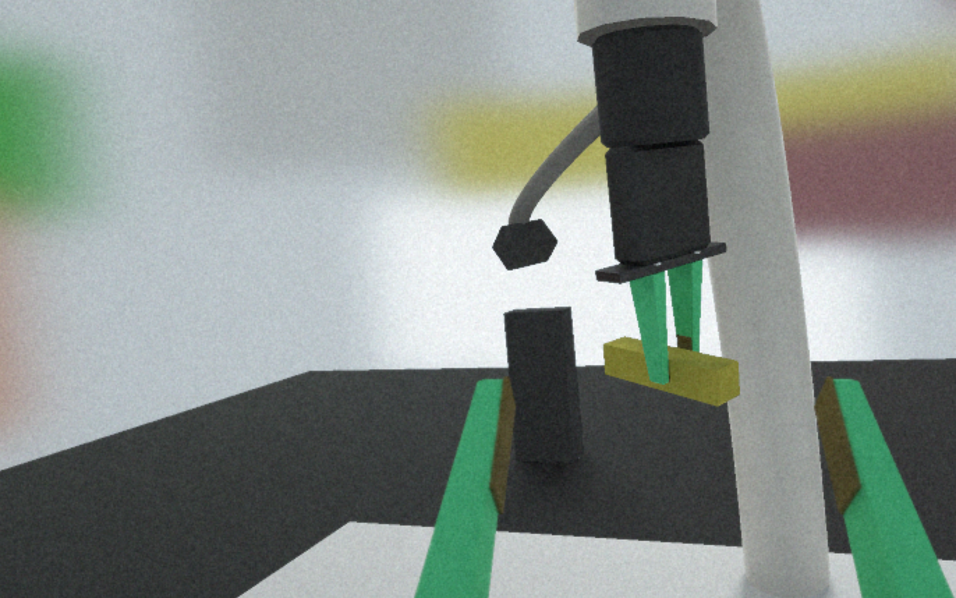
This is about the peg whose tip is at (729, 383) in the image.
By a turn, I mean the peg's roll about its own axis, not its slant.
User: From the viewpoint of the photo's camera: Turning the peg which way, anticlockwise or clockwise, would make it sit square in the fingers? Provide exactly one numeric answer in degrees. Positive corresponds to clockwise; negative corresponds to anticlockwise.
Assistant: -1
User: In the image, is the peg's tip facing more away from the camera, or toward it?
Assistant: toward
